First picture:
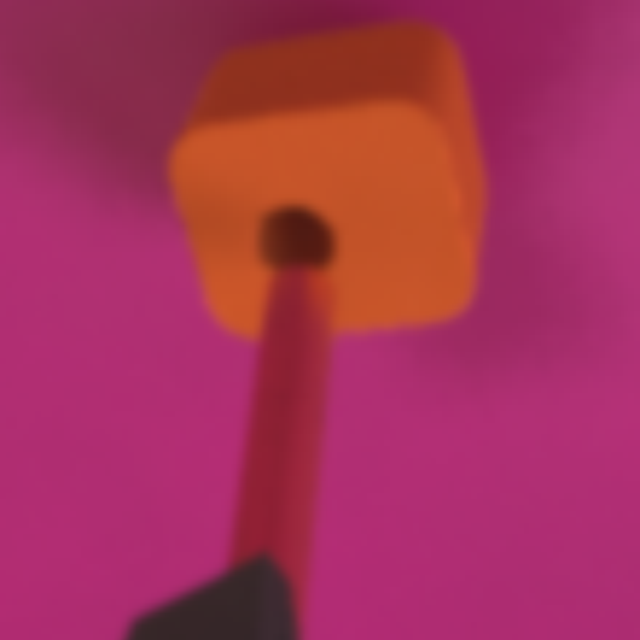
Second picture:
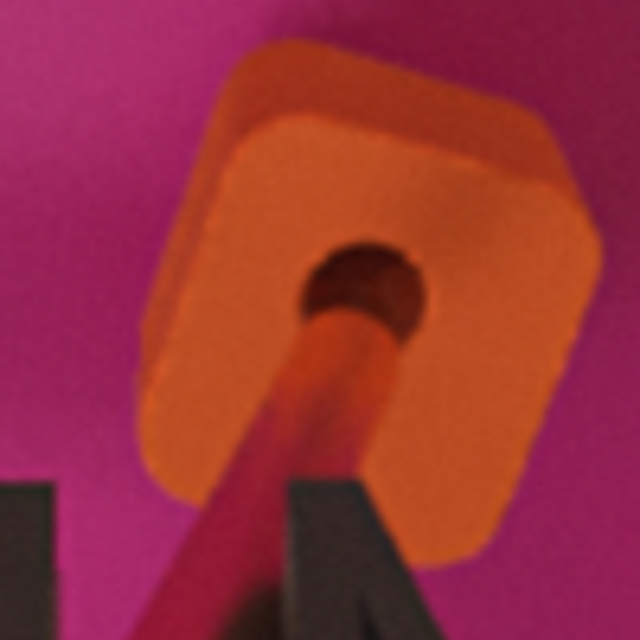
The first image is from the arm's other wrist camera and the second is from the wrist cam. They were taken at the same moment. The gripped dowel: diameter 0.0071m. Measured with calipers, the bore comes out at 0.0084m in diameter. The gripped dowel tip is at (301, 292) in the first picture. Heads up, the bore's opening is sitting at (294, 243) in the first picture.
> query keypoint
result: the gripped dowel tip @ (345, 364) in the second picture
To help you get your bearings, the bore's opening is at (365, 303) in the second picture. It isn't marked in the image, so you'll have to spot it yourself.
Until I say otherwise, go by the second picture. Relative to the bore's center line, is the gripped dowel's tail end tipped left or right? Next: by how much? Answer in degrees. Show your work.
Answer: Tip at (345, 364)
30 mm back along its center line: (257, 544)
If it were straight, that would be at (381, 574)
The difference has a component of 116.1 px left
At about 19.1 px/mm, that's 116.1 / 19.1 = 6.1 mm
Its tail end leans asin(6.1 / 30) = 12° that way, so its tip points right
Final answer: 12° left
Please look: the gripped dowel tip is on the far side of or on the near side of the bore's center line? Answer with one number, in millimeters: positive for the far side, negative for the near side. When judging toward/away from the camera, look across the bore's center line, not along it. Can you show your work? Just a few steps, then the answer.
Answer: The second picture: tip at (345, 364), bore at (365, 303)
The first picture: tip at (301, 292), bore at (294, 243)
Let g be the gap along the axis, d the offset away from the second picture's camera, and s the offset to the right in the second picture
s ≈ -2.0 mm
In the second picture it looks 3.5 mm out along the axis: 0.36 g + 0.93 d + 0.01 s = 3.5
In the first picture it looks 4.3 mm out along the axis: 0.54 g - 0.71 d - 0.45 s = 4.3
Solving: g = 7.5 mm, d = 0.9 mm
Final answer: 0.9
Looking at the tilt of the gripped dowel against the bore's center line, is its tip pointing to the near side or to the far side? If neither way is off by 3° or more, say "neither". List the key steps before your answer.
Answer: Tip at (345, 364)
30 mm back along its center line: (257, 544)
If it were straight, that would be at (381, 574)
The difference has a component of 46.2 px to the near side
At about 17.02 px/mm, that's 46.2 / 17.02 = 2.7 mm
Its tail end leans asin(2.7 / 30) = 5° that way, so its tip points to the far side
Final answer: Far side
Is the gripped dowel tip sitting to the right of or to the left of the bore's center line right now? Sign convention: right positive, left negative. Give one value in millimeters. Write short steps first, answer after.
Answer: Tip at (345, 364), bore at (365, 303)
Gap along the axis ≈ 7.5 mm
Pushed straight in, it lands at (338, 321)
Its miss has a component of 30.0 px left
Scale that way ≈ 15.37 px/mm
Offset = 30.0 / 15.37 = 2.0 mm
Final answer: -2.0
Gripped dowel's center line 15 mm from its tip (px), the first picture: (287, 409)
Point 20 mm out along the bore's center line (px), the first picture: (258, 356)
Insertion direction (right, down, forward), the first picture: [0.20, -0.52, 0.83]
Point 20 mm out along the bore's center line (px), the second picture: (389, 422)
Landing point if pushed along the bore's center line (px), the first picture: (313, 252)
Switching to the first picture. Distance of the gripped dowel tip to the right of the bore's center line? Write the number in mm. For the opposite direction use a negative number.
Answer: 2.1
